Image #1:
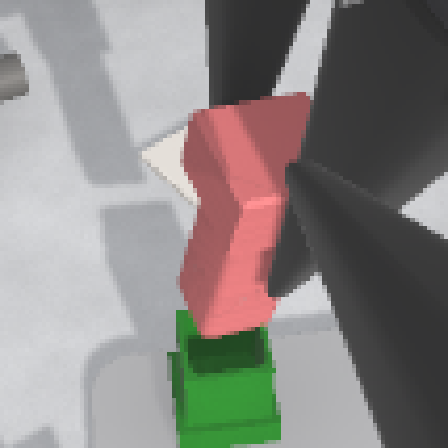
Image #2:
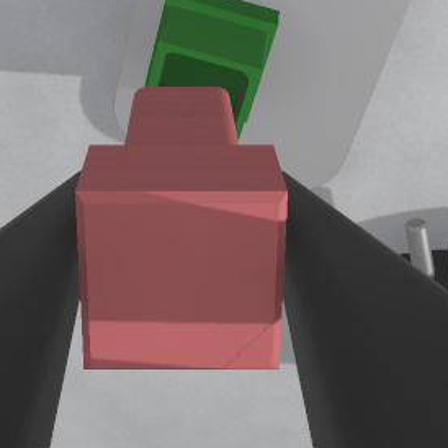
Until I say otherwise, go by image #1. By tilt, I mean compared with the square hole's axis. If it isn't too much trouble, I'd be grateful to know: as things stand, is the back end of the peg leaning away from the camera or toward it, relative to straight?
Toward
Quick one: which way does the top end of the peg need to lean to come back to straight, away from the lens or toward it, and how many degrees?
Away from the lens, 4°
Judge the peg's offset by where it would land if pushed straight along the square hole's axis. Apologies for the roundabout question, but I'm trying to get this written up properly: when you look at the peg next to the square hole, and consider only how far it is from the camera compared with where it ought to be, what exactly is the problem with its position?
It's too far from the camera
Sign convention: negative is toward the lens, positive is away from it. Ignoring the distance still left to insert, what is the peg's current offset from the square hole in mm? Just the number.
1
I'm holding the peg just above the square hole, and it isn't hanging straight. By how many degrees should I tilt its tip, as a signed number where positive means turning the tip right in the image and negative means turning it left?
11°
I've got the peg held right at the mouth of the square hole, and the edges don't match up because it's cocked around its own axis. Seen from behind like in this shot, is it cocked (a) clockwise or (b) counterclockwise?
b
